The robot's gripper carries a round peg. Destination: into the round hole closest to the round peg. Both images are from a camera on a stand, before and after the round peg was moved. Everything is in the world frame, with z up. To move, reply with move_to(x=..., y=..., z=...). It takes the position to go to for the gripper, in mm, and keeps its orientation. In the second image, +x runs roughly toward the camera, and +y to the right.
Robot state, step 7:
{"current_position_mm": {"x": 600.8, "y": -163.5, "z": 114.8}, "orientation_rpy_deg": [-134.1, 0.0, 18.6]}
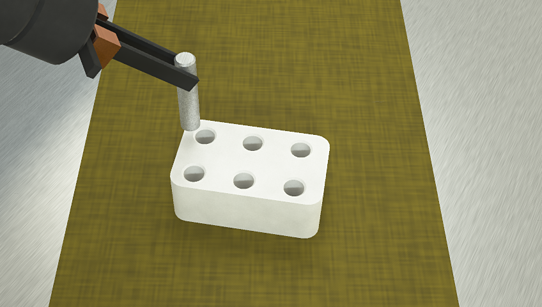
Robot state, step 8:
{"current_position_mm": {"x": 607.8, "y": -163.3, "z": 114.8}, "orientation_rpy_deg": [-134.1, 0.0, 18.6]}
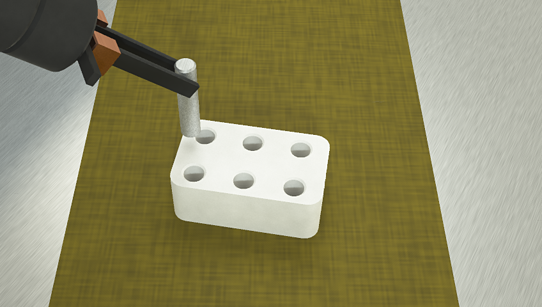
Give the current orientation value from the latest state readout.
[-134.1, 0.0, 18.6]
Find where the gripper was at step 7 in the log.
{"x": 600.8, "y": -163.5, "z": 114.8}
